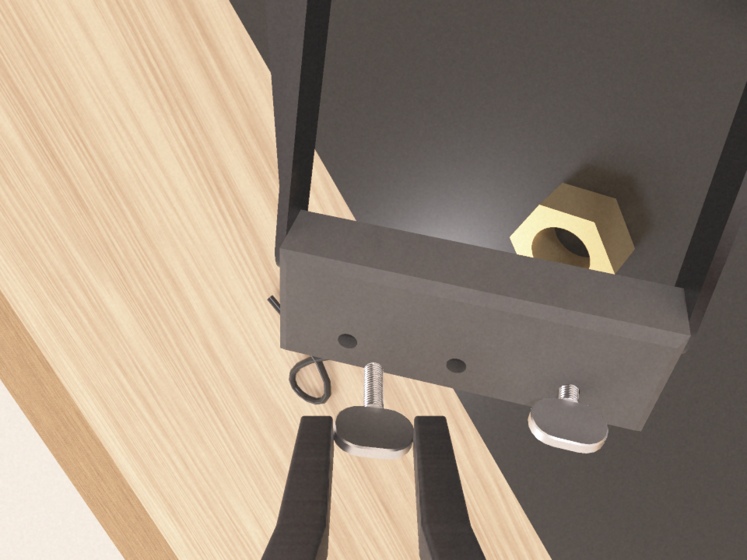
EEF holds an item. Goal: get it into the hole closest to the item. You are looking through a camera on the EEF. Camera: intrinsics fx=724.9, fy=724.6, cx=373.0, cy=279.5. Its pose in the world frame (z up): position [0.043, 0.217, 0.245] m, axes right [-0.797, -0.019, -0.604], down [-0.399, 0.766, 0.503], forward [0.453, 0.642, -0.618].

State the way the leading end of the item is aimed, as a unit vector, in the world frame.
[0.60, 0.09, -0.80]

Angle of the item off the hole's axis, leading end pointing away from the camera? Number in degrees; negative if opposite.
7.9

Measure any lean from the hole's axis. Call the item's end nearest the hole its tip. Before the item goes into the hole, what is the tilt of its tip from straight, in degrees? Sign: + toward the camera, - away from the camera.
-7.9°

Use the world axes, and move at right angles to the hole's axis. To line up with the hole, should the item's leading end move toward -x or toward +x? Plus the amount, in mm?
+x, 6.6 mm

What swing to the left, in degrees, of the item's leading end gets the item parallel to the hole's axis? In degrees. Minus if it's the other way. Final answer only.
-11.5

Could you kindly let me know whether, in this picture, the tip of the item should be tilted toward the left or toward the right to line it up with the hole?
The tip should be tilted toward the right.

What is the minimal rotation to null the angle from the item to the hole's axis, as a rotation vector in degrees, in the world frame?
[-5, 13, -2]

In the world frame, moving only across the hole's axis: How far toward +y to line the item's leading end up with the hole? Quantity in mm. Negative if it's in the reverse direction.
0.1

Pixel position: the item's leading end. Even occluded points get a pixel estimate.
[373, 369]

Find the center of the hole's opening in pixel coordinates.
[347, 341]

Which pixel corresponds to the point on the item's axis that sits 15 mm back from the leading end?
[373, 423]

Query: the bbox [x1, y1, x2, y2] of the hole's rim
[337, 333, 357, 348]

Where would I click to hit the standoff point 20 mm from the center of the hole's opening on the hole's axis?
[321, 412]

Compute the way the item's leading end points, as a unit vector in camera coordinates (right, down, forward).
[0.00, -0.57, 0.82]

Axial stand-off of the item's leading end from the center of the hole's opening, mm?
6.5 mm

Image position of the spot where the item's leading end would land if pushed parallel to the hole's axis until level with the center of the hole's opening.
[380, 346]

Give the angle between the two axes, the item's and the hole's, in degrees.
14.0°
